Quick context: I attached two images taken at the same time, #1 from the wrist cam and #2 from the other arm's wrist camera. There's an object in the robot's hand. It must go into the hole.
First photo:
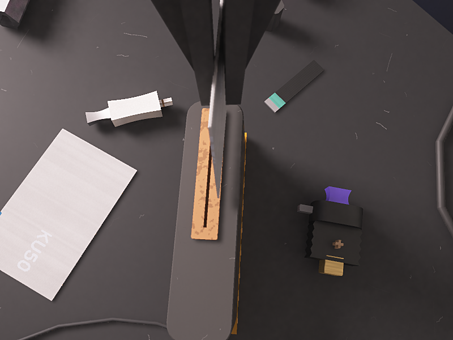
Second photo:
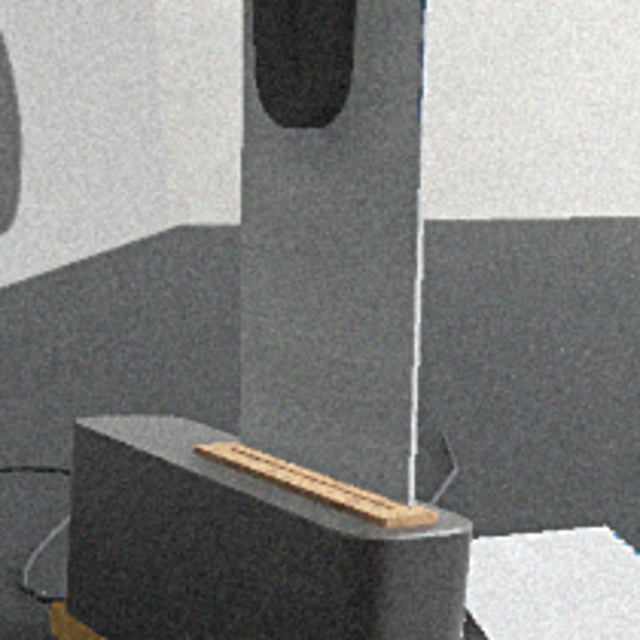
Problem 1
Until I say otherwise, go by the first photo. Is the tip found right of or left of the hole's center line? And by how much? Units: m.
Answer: right, 0.010 m
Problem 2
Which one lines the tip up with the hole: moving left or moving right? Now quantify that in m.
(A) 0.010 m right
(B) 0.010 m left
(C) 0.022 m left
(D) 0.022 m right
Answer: B
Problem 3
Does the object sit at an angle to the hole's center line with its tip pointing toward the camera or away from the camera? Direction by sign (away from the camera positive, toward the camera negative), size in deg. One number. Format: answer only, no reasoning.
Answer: 1.4
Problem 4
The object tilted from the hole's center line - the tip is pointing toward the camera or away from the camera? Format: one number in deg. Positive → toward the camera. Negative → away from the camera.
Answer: -1.4
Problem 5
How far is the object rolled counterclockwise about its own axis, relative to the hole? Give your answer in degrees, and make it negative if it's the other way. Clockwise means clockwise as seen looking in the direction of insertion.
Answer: -0.8
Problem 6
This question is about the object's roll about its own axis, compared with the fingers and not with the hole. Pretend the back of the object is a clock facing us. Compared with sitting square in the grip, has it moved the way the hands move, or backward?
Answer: It has moved the way the hands move, 6.5°.
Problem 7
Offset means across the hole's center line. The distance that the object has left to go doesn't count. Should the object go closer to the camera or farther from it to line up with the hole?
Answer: Closer
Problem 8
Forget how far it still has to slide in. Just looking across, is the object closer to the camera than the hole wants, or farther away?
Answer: farther away
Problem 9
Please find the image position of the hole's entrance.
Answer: (209, 170)
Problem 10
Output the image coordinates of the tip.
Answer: (222, 143)
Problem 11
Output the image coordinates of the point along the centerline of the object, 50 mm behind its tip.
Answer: (221, 94)
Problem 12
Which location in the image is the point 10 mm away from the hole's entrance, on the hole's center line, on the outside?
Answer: (206, 164)
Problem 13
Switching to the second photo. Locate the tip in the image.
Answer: (318, 473)
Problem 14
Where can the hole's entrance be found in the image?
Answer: (304, 476)
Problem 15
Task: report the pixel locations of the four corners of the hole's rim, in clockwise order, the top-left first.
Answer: (229, 449), (236, 449), (393, 507), (386, 507)
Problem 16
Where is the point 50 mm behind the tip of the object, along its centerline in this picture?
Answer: (324, 185)
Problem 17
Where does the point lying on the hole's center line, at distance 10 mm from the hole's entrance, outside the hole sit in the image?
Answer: (308, 423)
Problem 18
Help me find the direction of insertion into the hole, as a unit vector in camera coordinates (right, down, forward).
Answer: [-0.08, 0.98, 0.17]
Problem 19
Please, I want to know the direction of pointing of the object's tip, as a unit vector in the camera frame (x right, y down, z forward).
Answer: [-0.03, 0.98, 0.21]
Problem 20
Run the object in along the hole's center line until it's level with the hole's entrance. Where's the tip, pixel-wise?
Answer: (317, 492)
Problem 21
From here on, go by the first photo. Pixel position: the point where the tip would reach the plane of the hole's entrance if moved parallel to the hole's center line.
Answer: (223, 145)
